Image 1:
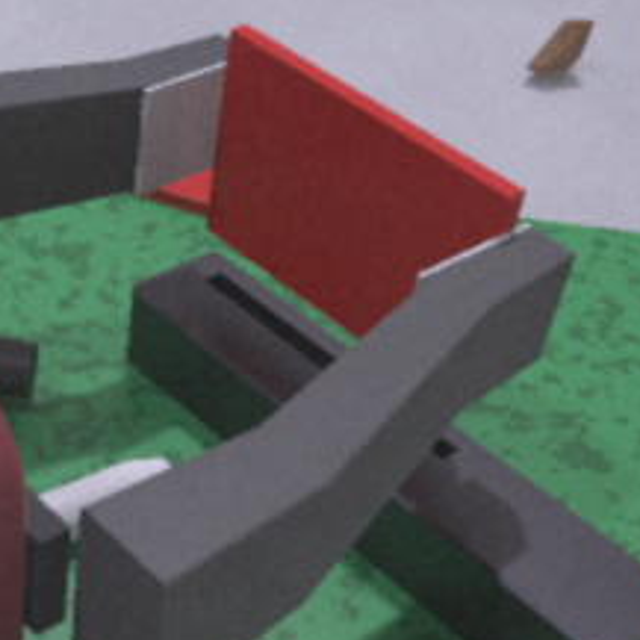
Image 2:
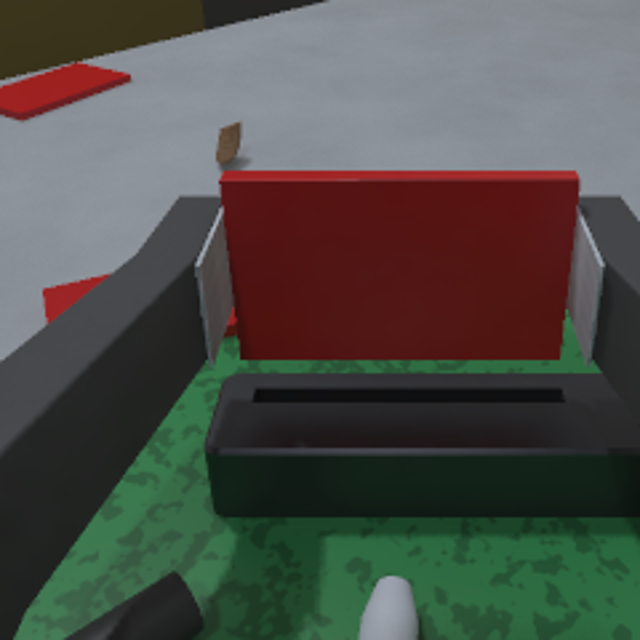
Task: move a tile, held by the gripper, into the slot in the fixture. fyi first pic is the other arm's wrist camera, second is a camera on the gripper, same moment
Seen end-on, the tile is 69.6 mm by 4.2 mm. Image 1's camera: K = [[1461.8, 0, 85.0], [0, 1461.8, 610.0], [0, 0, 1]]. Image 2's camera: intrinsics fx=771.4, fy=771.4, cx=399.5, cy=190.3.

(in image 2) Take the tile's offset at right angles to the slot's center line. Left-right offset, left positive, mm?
1.9 mm

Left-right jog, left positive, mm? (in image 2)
-1.9 mm
